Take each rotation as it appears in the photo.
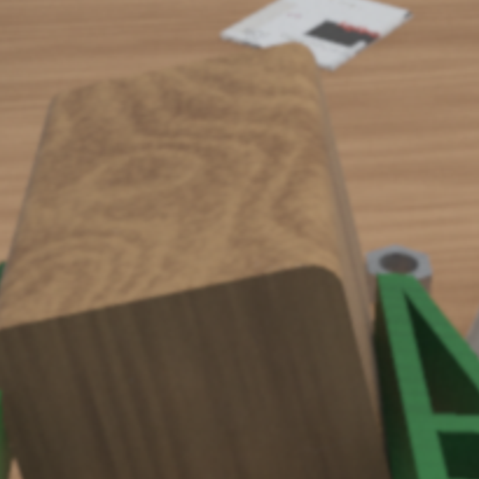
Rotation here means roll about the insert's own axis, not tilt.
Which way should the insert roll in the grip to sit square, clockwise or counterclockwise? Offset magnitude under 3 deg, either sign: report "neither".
clockwise
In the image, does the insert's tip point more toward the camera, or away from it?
away
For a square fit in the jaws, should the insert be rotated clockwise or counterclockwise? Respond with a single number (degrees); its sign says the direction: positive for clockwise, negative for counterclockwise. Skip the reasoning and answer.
15
